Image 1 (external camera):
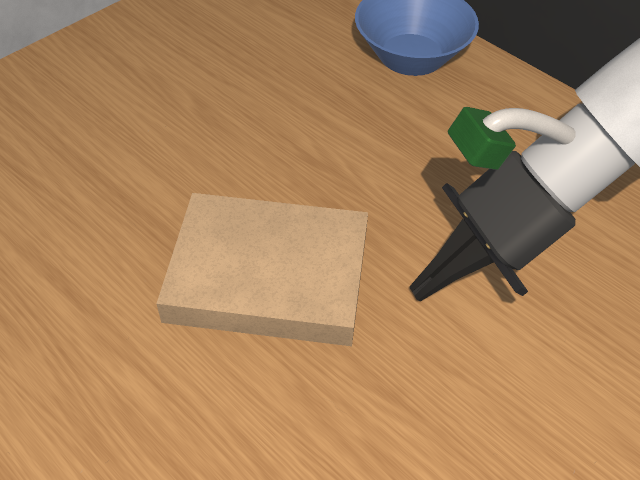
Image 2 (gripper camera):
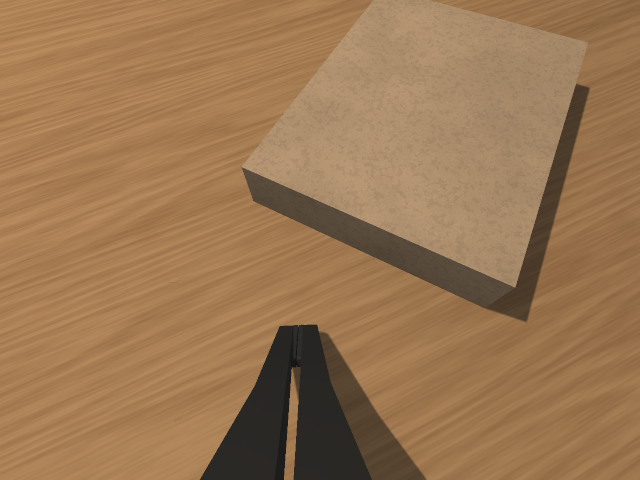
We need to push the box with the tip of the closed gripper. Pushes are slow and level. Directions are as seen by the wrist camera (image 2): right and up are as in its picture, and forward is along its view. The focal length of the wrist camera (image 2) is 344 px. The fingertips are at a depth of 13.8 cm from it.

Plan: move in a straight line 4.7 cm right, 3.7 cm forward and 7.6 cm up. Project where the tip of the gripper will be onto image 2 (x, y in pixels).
(395, 160)

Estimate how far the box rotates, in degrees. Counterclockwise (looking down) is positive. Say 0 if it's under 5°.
0
